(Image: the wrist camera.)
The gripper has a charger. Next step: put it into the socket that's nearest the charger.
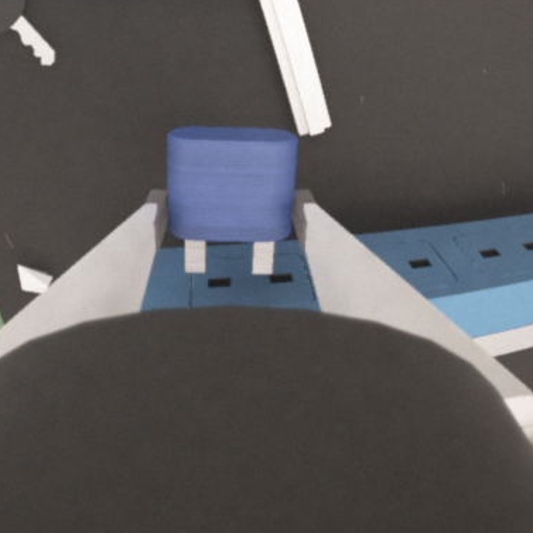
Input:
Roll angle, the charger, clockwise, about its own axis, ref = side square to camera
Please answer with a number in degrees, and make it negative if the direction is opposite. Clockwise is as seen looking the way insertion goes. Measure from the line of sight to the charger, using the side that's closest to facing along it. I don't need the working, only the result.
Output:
-1
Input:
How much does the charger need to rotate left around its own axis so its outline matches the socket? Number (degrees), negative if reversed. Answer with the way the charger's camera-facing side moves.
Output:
-2
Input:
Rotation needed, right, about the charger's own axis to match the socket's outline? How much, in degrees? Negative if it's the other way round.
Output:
2
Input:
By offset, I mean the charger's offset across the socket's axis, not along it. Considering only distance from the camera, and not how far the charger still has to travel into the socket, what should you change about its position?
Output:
Move it farther from the camera
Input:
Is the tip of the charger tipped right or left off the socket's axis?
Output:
left
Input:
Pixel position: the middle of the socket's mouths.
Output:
(250, 280)
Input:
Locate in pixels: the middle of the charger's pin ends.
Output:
(228, 271)
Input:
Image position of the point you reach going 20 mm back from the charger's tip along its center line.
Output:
(230, 216)
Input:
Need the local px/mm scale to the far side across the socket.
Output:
1.5
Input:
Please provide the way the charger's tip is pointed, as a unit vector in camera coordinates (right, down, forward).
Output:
[-0.03, 0.96, 0.28]
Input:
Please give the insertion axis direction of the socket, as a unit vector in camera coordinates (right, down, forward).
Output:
[0.05, 0.95, 0.32]
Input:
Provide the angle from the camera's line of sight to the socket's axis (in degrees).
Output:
56
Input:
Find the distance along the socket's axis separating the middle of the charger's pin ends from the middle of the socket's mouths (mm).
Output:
9.8
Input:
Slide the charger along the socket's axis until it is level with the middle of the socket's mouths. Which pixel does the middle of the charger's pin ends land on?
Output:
(230, 295)
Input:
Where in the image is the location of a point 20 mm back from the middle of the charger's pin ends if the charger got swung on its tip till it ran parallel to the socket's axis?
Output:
(225, 217)
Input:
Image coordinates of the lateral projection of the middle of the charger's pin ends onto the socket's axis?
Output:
(249, 257)
